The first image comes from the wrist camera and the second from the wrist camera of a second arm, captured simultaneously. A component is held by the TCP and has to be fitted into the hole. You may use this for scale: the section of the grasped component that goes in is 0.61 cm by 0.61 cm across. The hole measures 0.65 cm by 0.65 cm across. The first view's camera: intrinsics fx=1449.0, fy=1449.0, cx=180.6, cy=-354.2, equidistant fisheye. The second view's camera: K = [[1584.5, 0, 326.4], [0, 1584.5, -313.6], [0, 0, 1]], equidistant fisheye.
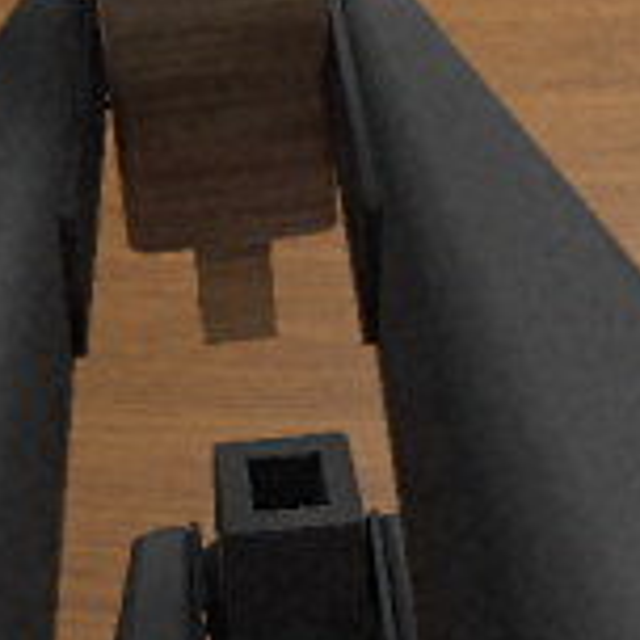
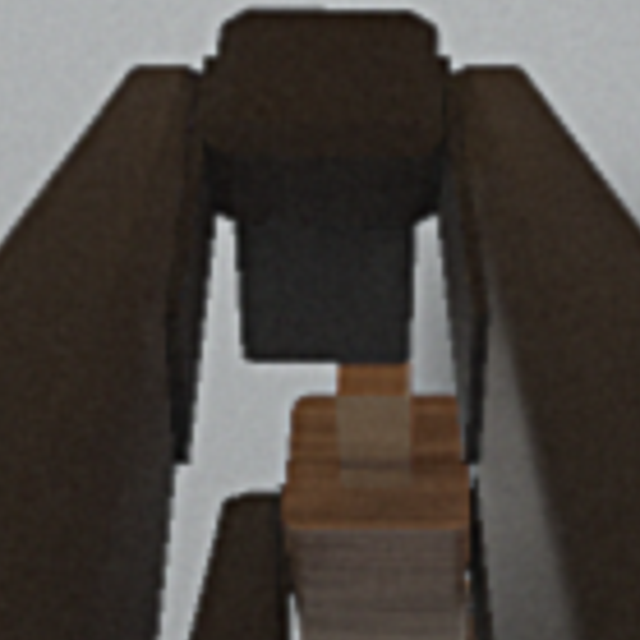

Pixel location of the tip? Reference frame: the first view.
(237, 321)
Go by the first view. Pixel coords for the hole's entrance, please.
(286, 481)
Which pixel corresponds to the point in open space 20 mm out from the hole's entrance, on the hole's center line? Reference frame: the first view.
(286, 317)
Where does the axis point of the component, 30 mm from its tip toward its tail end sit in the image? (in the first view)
(209, 16)
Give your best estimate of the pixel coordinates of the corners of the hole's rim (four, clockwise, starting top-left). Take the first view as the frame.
(246, 459), (318, 452), (328, 503), (253, 510)
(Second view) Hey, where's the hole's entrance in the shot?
(328, 307)
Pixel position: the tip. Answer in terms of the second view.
(373, 369)
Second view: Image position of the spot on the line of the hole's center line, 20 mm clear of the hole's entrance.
(329, 464)
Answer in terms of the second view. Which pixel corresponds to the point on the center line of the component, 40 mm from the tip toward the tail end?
(384, 599)
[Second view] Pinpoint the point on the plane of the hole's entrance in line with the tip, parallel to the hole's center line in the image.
(375, 250)
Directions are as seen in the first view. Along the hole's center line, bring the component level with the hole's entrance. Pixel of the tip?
(240, 436)
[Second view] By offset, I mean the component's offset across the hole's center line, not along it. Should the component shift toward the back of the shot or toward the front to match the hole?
Toward the front
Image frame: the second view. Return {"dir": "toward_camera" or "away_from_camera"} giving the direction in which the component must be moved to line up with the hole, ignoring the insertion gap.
{"dir": "toward_camera"}
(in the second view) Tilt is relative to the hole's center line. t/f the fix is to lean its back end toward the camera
true
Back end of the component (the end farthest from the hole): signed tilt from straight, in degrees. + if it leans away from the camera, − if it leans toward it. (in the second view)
2.5°
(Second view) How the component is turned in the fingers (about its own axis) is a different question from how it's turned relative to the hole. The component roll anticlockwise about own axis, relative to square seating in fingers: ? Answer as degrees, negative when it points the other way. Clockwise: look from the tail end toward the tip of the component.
4.7
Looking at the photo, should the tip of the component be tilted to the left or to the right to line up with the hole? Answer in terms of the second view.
To the right.
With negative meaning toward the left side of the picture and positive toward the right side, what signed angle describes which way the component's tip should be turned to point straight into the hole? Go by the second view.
+2.5°
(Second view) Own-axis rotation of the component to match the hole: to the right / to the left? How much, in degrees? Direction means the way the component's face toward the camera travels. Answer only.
right, 1.5°
